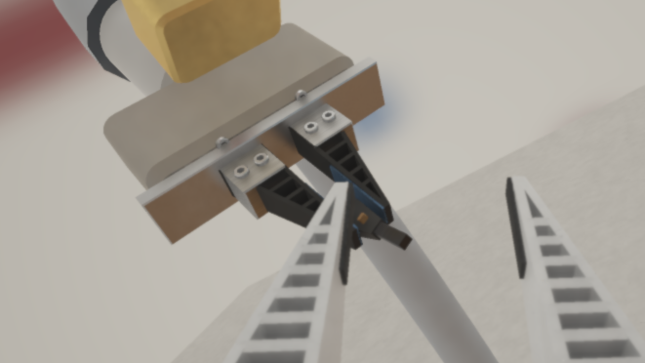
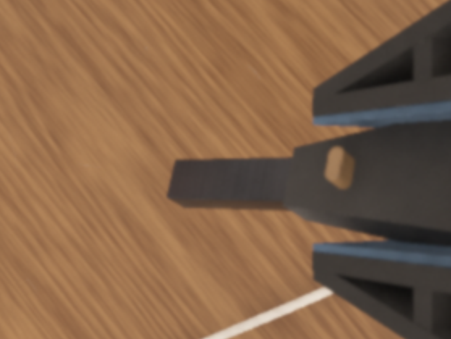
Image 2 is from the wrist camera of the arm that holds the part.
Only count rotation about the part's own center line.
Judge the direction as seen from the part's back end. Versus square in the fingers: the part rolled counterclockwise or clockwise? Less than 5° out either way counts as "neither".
Clockwise
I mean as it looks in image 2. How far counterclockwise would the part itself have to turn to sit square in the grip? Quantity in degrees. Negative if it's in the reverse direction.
20
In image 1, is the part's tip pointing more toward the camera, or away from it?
Toward
